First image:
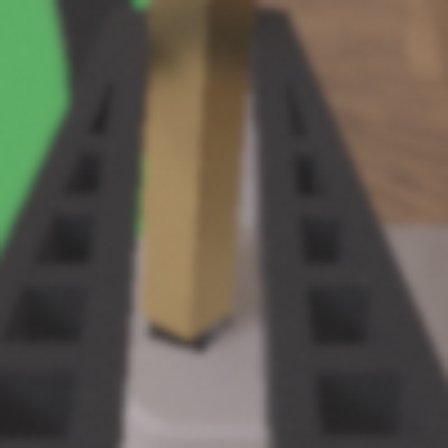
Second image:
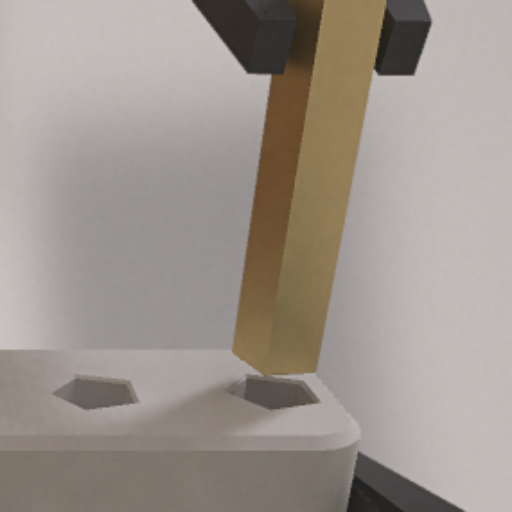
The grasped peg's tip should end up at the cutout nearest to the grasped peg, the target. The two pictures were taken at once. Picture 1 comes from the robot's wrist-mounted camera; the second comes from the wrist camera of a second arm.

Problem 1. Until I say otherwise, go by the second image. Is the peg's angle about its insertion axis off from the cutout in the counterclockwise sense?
No.

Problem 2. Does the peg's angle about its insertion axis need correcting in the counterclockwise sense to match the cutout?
Yes.

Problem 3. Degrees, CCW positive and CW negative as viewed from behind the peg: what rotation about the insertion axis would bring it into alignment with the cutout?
13.8°

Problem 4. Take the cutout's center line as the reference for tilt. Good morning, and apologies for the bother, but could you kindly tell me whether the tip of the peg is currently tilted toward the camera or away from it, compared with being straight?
Away

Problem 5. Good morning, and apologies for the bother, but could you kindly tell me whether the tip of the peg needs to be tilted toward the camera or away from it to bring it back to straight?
Toward

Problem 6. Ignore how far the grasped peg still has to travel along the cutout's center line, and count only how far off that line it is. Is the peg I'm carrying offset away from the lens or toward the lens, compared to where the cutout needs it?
It's offset away from the lens.

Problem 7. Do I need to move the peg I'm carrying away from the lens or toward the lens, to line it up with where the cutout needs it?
I need to move it toward the lens.
